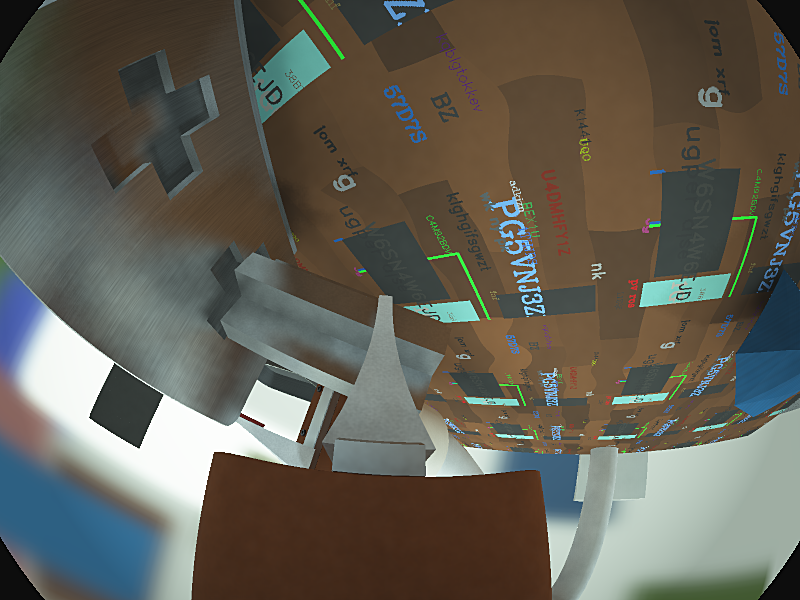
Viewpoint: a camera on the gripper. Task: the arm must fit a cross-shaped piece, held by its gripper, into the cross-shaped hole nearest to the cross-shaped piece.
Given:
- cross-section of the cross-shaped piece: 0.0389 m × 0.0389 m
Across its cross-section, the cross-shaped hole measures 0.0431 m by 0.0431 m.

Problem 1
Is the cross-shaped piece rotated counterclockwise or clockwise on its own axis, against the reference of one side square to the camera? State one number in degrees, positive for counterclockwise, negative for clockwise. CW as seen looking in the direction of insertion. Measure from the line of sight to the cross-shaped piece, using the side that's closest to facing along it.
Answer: -33

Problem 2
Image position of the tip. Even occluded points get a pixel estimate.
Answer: [252, 296]

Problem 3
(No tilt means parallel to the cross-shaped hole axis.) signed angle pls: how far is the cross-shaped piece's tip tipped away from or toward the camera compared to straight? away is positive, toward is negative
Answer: -5°

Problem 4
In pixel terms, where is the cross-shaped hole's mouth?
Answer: [242, 289]

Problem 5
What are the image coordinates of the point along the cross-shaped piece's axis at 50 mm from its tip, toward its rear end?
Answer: [359, 342]

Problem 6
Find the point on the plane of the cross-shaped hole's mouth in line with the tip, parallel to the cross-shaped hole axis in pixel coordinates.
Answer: [242, 292]

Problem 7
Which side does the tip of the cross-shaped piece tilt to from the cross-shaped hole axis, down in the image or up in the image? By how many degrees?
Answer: up, 5°

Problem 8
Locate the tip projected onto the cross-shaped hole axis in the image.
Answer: [252, 292]

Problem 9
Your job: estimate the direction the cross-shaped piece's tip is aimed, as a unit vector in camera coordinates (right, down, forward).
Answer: [-0.93, -0.35, 0.07]

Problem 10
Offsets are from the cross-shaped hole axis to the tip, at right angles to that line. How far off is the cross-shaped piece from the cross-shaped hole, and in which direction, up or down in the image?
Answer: 1 mm down

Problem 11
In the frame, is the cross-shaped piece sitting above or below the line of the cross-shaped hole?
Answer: Below

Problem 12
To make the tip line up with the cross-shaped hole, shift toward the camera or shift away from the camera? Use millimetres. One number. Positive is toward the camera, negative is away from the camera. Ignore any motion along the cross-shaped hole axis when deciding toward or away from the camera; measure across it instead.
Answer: 1

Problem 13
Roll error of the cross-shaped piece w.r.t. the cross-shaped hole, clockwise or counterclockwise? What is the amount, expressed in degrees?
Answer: clockwise, 10°

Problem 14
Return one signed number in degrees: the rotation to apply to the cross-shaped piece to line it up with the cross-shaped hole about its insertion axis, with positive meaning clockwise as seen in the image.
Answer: -10
